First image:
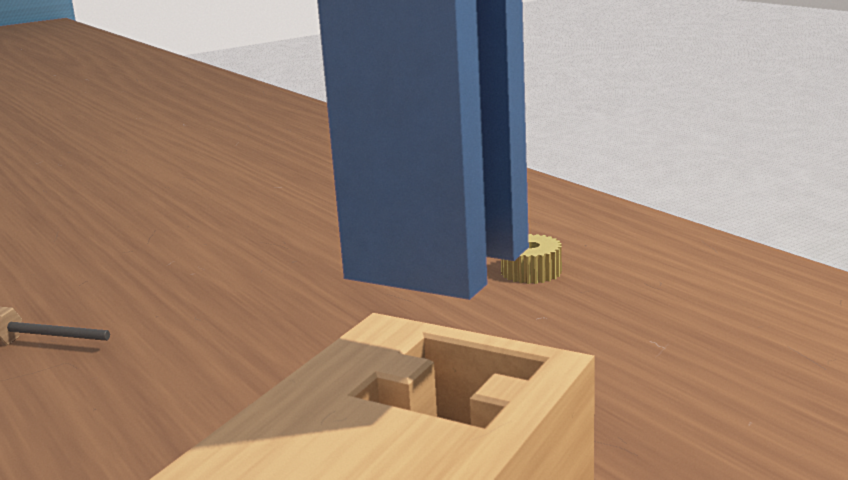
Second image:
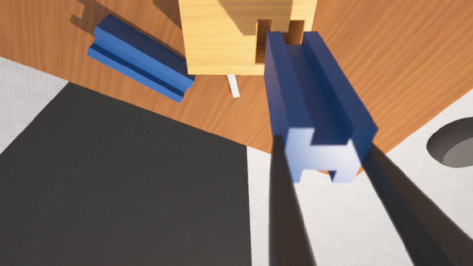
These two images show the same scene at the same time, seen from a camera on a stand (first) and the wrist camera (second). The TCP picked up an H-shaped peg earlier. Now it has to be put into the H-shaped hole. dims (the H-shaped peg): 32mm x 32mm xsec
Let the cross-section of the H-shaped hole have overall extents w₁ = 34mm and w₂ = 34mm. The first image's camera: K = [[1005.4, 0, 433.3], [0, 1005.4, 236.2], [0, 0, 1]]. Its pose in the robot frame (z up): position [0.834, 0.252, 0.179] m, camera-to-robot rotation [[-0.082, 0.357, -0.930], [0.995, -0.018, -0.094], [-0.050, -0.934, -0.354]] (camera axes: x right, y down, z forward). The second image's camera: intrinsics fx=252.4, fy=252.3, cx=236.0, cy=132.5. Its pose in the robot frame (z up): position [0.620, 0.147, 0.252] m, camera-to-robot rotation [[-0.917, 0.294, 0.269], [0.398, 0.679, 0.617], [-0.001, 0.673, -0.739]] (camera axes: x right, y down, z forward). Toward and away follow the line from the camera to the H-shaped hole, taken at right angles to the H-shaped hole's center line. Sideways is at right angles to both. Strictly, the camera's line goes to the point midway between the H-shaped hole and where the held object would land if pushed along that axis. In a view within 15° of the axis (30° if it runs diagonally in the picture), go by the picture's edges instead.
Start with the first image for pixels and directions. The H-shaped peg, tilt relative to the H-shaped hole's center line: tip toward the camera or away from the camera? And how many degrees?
0°
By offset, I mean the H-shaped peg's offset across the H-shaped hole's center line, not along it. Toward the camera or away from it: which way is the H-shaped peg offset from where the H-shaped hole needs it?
Away
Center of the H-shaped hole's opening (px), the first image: (451, 375)
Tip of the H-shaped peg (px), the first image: (438, 263)
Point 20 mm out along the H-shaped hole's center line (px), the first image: (447, 299)
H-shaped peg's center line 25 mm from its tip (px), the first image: (432, 160)
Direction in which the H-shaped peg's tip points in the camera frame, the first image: [0.06, 0.93, 0.35]
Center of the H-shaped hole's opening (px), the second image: (278, 43)
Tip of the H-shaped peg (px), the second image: (288, 54)
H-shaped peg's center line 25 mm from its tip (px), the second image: (294, 72)
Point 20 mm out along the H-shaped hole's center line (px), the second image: (281, 54)
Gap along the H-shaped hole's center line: 27.4 mm
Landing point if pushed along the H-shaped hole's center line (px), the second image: (283, 38)
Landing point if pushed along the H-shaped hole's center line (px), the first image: (444, 367)
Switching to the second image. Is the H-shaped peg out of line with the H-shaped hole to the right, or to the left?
right
